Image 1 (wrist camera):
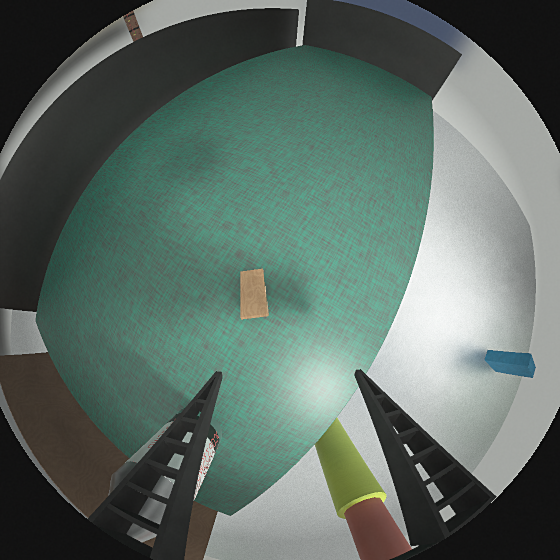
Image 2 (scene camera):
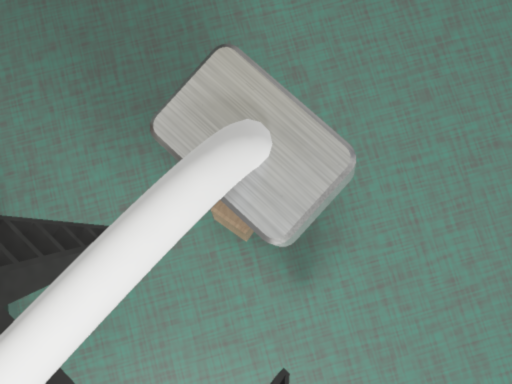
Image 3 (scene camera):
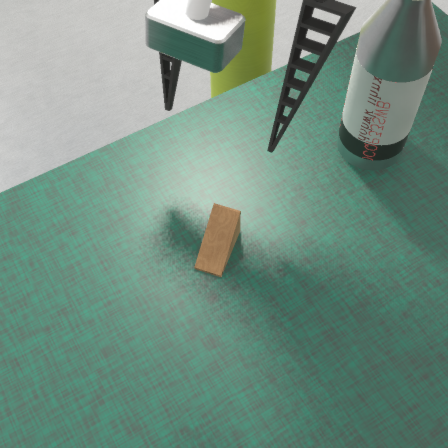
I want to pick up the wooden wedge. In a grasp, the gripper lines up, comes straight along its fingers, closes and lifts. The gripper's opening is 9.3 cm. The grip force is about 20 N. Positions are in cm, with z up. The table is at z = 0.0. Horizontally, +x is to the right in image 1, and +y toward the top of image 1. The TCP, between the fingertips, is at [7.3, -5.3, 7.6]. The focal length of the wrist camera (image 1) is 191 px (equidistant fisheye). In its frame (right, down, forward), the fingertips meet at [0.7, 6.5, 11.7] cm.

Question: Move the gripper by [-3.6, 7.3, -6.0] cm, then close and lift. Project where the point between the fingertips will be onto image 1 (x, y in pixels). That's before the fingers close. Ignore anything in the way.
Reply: [249, 283]

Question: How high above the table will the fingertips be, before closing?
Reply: 1.6 cm

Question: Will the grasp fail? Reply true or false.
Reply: true
